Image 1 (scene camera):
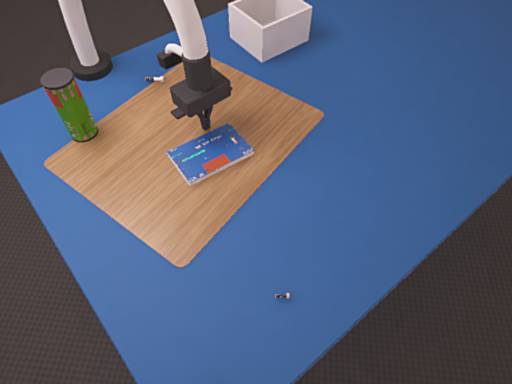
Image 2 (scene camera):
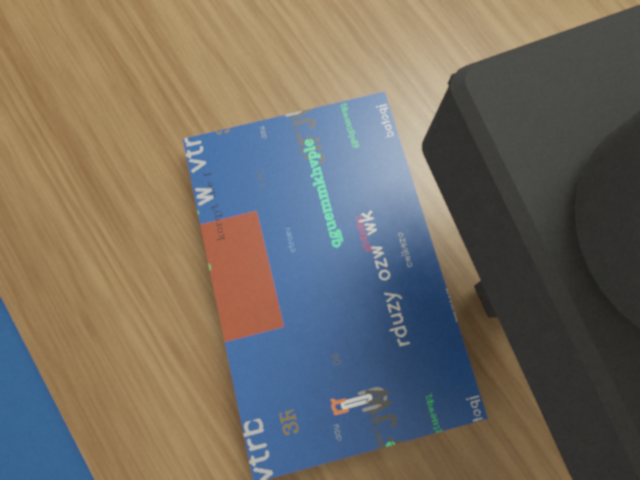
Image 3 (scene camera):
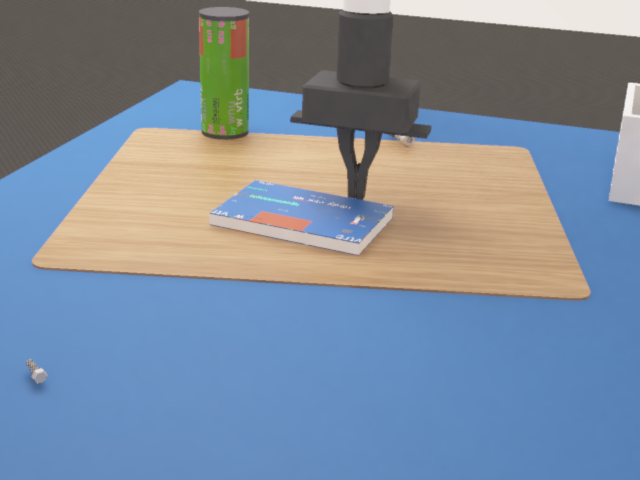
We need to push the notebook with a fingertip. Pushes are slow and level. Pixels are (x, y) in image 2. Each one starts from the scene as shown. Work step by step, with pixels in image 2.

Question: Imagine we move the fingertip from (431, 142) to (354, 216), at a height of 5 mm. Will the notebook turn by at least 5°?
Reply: Center of mass: (325, 271)
Looking along the push, its line passes 8 mm right of the center of mass.
Pushing on the right turns it counterclockwise.
Answer: Yes.

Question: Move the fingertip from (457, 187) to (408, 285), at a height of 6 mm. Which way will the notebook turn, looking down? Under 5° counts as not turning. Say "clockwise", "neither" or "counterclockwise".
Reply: Center of mass: (325, 271)
Looking along the push, its line passes 32 mm left of the center of mass.
Pushing on the left turns it clockwise.
Answer: clockwise

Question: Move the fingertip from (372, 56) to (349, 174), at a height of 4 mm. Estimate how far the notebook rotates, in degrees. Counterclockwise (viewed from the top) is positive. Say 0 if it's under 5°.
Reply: Center of mass: (325, 271)
Looking along the push, its line passes 2 mm left of the center of mass.
That leaves almost no lever to turn it.
Answer: 0

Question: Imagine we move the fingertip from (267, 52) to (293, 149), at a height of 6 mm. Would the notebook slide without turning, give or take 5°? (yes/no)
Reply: Center of mass: (325, 271)
The line of the push goes through the center of mass.
That leaves almost no lever to turn it.
Answer: yes

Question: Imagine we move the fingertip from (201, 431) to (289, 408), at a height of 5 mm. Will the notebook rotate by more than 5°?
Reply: Center of mass: (325, 271)
Looking along the push, its line passes 48 mm right of the center of mass.
Pushing on the right turns it counterclockwise.
Answer: Yes.

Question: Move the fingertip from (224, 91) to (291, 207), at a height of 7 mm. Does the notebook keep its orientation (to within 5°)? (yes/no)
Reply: Center of mass: (325, 271)
Looking along the push, its line passes 1 mm left of the center of mass.
That leaves almost no lever to turn it.
Answer: yes
